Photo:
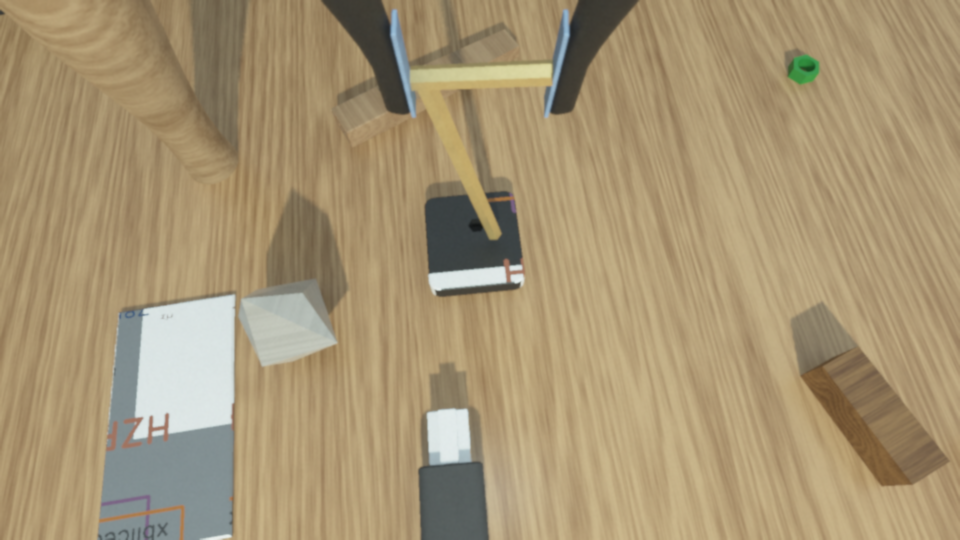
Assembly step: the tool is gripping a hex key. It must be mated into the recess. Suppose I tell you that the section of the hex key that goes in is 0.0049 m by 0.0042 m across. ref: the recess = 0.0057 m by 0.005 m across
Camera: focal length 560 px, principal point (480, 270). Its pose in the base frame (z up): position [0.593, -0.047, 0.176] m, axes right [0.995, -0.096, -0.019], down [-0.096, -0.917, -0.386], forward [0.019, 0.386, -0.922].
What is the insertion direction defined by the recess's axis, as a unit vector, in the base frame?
[0.00, 0.00, -1.00]
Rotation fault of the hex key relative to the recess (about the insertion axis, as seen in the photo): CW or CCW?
CW
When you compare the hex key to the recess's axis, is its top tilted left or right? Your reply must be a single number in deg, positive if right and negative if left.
-11
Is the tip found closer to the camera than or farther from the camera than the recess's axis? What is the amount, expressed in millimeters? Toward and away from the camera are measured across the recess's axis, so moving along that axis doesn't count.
6 mm closer
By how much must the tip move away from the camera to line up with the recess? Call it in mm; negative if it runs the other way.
+6
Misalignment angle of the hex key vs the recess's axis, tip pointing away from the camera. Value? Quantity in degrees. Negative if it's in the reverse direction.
+1
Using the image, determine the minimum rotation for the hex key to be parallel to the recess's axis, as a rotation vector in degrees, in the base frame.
[0, 11, 0]
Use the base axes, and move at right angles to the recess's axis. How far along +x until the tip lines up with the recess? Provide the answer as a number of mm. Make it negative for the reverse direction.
-5
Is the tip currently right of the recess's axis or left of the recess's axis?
right
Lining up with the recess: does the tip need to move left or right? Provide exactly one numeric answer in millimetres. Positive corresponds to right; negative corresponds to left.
-6
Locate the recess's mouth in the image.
(476, 225)
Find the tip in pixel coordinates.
(494, 233)
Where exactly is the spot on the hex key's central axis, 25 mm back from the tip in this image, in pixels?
(477, 197)
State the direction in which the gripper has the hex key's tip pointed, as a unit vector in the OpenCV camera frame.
[0.22, 0.36, 0.91]
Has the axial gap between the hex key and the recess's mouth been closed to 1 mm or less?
no
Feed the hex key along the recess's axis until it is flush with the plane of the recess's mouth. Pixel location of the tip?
(494, 241)
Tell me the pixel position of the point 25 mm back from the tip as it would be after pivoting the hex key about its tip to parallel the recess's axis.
(494, 194)
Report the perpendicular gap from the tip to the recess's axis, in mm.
9
